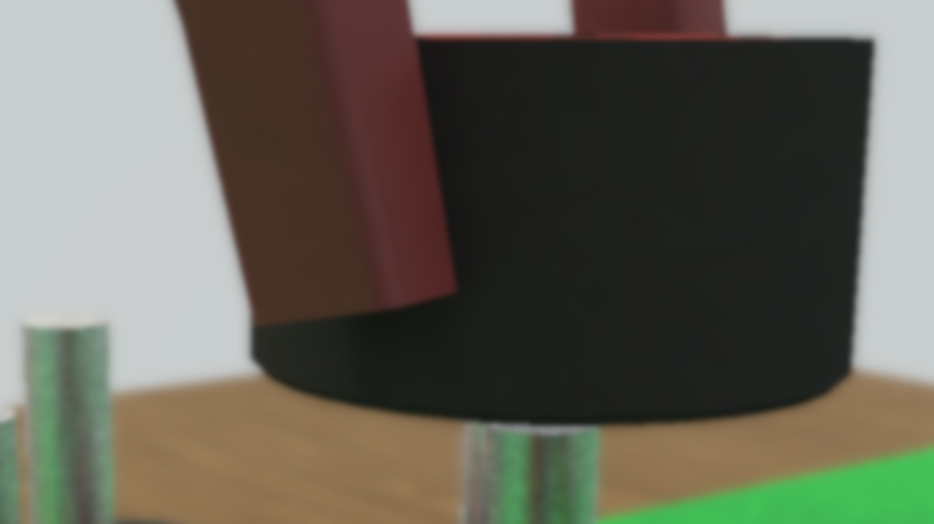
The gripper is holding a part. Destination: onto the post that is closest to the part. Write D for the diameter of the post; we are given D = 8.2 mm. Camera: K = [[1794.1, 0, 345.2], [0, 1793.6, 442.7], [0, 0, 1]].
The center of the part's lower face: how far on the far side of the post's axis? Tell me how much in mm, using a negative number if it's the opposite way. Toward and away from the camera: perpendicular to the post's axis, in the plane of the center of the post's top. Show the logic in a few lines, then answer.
Leading end at [545, 364], post at [541, 421]
Gap along the axis ≈ 5.5 mm
Pushed straight on, it lands at [543, 445]
Its miss has a component of 23.7 px towards the camera
Scale that way ≈ 3.22 px/mm
Offset = 23.7 / 3.22 = 7.4 mm
So: -7.4
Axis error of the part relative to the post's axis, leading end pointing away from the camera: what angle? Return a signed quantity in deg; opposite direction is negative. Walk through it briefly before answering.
If it were straight, the part would be seen about 79° from end-on
It's seen about 79° from end-on
Its top leans 79 - 79 = 0°
So: 0
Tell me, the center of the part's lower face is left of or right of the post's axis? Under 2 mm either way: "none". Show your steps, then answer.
Leading end at [545, 364], post at [541, 421]
Gap along the axis ≈ 5.5 mm
Pushed straight on, it lands at [543, 445]
Its miss has a component of 2.5 px right
Scale that way ≈ 14.6 px/mm
Offset = 2.5 / 14.6 = 0.2 mm
So: none
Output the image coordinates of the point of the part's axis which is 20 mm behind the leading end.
[554, 55]
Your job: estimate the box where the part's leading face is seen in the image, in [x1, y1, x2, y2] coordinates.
[249, 316, 850, 429]
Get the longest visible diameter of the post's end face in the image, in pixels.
116 px
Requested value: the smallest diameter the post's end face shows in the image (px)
25 px
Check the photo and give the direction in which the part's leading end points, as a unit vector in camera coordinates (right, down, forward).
[0.00, 0.97, 0.23]
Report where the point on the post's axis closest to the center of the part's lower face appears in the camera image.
[543, 344]
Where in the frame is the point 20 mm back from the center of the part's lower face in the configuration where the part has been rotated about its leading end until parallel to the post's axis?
[554, 55]
